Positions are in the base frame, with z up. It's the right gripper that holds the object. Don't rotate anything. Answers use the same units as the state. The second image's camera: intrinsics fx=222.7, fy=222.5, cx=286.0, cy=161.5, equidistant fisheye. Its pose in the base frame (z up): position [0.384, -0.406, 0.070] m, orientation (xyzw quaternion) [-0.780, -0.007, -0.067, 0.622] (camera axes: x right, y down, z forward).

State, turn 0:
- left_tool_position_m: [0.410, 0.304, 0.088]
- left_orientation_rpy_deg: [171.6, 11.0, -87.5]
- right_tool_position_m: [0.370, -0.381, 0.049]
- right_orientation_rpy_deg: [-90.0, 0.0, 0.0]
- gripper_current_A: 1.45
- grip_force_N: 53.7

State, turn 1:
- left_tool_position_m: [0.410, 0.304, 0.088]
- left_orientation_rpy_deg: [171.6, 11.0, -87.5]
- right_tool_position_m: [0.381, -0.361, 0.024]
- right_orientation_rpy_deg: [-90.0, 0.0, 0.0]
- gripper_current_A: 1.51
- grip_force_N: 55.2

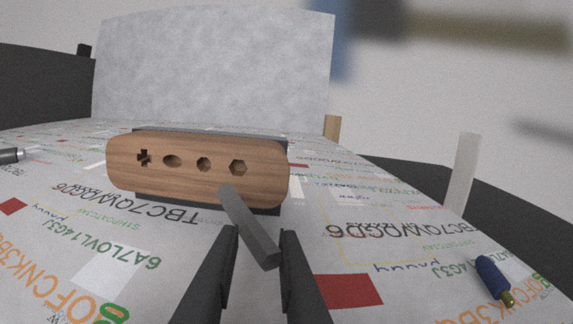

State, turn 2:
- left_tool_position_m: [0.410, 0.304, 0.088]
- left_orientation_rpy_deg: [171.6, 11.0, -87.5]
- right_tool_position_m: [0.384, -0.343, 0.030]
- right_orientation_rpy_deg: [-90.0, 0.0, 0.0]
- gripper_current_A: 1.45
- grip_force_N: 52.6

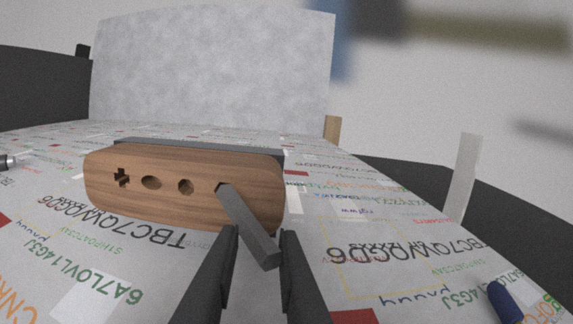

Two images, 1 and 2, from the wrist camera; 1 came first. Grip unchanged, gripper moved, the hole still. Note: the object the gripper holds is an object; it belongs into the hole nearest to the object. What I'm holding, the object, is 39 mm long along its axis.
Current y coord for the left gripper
0.304
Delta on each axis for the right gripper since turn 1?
[0.003, 0.018, 0.006]
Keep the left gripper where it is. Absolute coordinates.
[0.410, 0.304, 0.088]
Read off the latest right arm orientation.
[-90.0, 0.0, 0.0]
